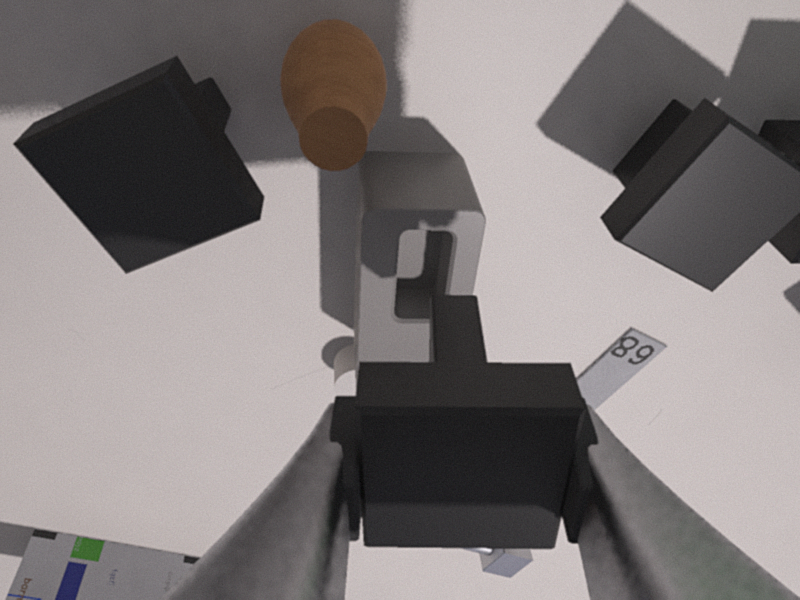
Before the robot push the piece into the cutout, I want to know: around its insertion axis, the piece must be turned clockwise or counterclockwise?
Clockwise

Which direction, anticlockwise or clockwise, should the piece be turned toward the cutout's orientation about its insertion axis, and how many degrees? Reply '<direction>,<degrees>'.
clockwise,4

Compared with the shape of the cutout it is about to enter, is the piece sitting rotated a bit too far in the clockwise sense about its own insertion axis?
No

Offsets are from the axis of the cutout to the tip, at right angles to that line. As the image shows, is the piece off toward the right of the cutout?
Yes

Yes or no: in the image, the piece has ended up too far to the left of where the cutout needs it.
No

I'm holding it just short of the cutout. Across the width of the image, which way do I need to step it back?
To the left.

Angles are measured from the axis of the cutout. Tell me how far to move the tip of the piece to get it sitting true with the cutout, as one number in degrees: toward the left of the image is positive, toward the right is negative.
5°

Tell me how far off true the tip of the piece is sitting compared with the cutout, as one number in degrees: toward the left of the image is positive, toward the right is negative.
-5°

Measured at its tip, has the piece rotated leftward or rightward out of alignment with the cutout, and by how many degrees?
Rightward, 5°

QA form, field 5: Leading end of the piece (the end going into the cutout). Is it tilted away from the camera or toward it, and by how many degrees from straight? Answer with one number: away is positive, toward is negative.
6°

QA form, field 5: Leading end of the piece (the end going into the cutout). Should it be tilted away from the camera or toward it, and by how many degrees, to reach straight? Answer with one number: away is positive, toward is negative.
-6°

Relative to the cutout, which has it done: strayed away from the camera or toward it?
toward

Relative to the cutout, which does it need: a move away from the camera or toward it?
away

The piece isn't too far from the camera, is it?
No, it isn't.
